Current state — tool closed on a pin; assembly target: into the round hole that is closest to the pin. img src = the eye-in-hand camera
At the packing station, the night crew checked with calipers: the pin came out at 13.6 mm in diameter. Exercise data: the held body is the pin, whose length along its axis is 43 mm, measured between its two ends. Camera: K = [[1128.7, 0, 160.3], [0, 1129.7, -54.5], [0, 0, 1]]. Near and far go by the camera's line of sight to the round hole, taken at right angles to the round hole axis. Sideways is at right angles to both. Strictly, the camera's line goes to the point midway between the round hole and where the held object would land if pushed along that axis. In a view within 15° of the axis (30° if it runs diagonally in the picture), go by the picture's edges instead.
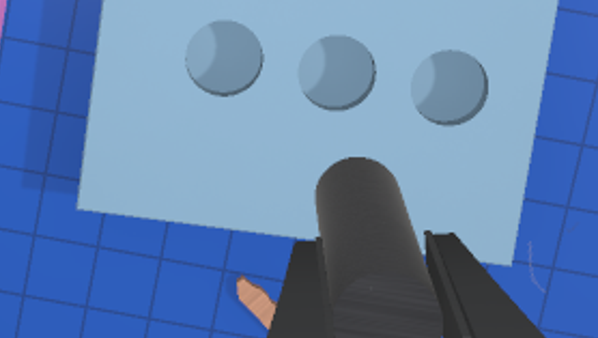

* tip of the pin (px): [357, 197]
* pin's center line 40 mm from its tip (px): [384, 314]
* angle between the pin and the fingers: 0°
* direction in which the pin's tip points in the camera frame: [0.09, -0.14, 0.99]
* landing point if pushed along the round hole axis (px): [306, 86]
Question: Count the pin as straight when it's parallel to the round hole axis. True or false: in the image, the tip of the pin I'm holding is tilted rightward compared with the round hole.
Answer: True
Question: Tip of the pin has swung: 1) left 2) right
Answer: 2
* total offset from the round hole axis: 7.4 mm
